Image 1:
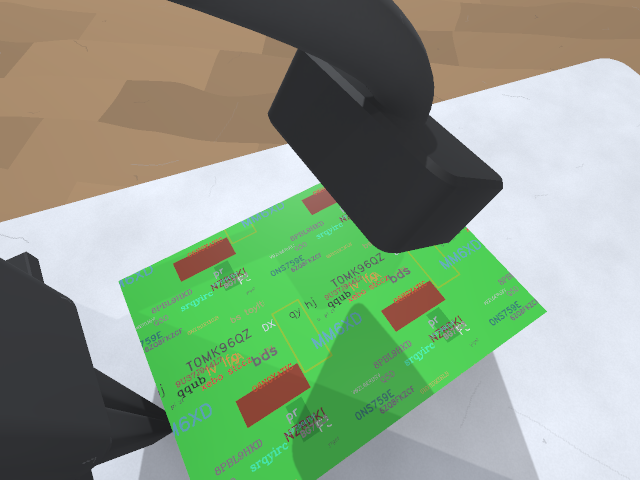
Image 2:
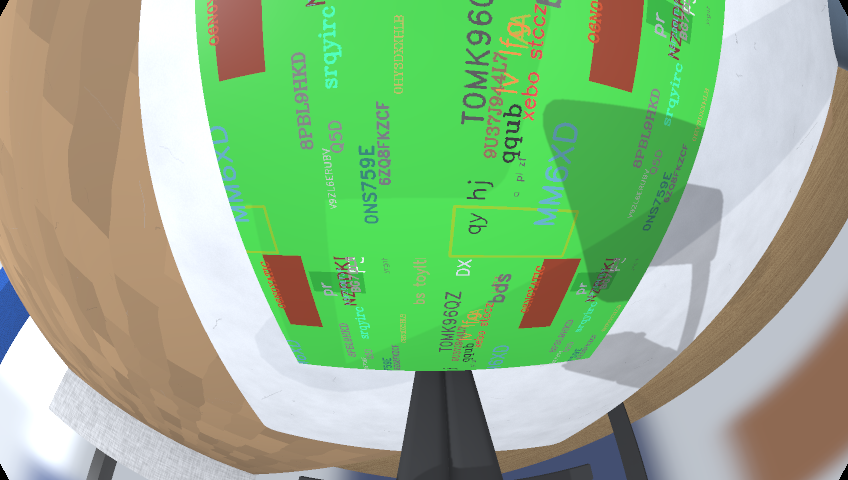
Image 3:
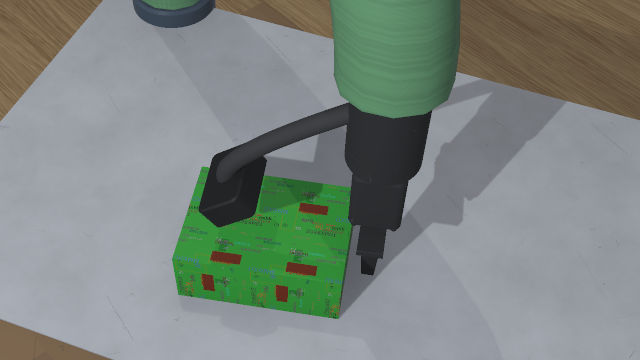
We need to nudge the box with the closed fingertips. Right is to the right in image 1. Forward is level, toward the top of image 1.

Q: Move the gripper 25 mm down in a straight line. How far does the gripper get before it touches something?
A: About 7 mm
